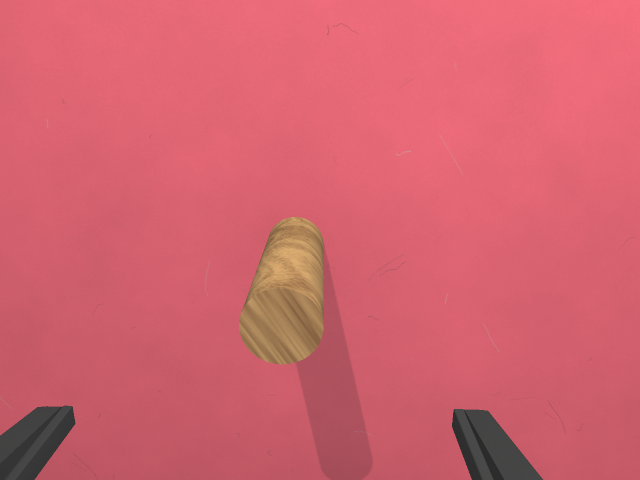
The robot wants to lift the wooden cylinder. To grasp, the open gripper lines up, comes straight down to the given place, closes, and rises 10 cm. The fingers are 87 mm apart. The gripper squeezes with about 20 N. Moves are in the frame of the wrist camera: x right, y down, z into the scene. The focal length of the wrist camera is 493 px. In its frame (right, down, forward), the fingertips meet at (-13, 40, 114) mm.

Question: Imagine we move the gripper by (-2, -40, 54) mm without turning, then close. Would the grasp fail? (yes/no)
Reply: yes
